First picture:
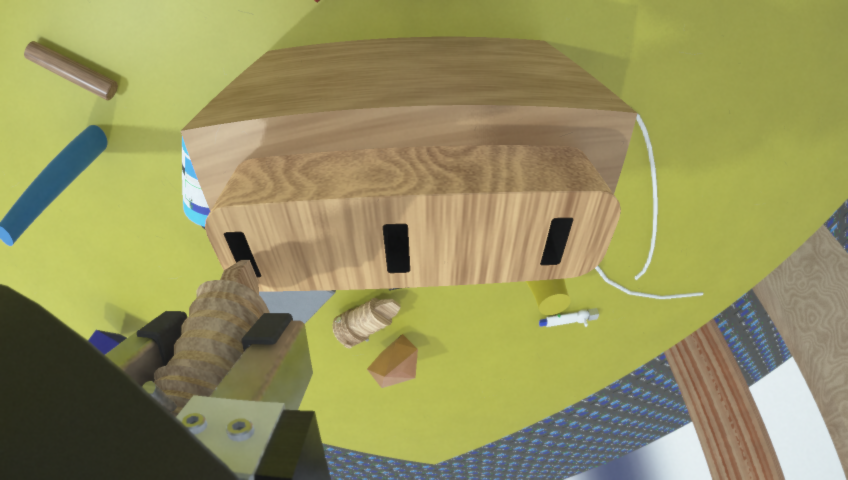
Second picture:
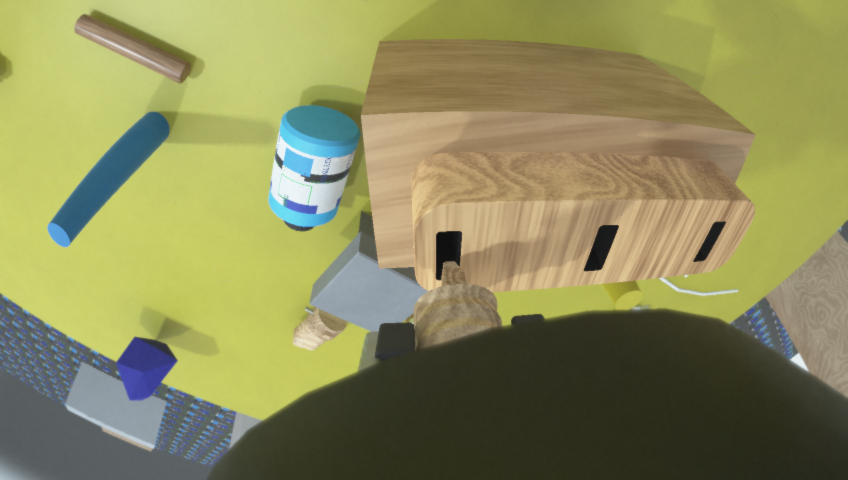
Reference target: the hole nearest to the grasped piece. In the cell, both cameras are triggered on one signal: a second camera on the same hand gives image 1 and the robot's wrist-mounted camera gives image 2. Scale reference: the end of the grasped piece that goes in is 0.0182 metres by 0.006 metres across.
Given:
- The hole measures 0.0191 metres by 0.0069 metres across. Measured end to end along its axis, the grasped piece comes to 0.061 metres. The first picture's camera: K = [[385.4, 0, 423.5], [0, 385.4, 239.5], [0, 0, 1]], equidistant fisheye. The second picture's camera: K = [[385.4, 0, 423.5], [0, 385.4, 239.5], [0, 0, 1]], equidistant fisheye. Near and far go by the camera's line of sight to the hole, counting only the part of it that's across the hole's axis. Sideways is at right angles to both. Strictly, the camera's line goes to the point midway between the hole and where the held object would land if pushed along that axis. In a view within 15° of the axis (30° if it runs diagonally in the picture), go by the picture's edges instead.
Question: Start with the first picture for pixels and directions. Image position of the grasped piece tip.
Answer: [249, 271]
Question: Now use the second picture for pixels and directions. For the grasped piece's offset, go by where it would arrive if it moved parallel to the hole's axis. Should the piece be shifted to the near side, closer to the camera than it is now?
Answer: Yes
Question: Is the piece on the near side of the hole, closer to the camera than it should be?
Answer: No
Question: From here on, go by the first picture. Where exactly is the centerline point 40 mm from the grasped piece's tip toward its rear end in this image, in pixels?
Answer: [213, 384]
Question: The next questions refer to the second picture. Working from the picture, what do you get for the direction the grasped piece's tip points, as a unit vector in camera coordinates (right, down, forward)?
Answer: [-0.05, -0.65, 0.76]
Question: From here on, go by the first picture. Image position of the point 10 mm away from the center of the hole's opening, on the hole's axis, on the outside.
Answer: [233, 280]
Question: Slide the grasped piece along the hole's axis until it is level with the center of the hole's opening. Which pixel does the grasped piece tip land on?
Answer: [250, 269]
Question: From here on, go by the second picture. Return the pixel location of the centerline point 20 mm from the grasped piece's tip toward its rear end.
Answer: [456, 329]
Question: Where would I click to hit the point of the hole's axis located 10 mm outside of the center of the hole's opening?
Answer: [451, 283]
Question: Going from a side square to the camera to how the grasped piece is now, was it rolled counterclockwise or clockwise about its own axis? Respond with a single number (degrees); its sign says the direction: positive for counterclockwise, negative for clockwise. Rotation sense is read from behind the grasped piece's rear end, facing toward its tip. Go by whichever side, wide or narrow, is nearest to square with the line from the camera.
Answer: -7
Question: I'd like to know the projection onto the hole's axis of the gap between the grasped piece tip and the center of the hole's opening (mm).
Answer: 0.6 mm
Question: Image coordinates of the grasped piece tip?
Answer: [449, 273]
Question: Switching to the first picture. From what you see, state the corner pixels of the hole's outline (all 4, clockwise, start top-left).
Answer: [222, 232], [243, 231], [262, 277], [242, 277]
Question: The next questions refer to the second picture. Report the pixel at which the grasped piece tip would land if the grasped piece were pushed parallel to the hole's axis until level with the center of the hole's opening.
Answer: [448, 272]
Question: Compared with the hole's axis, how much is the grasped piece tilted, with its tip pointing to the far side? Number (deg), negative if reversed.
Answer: +1
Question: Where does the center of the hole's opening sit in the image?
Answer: [448, 257]
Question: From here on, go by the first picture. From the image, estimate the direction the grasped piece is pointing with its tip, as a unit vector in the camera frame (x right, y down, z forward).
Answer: [-0.05, -0.65, 0.76]
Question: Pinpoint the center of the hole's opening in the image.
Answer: [242, 255]
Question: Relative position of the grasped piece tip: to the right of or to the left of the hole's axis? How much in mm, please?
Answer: right, 3.7 mm
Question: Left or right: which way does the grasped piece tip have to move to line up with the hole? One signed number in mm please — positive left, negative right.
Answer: +3.7
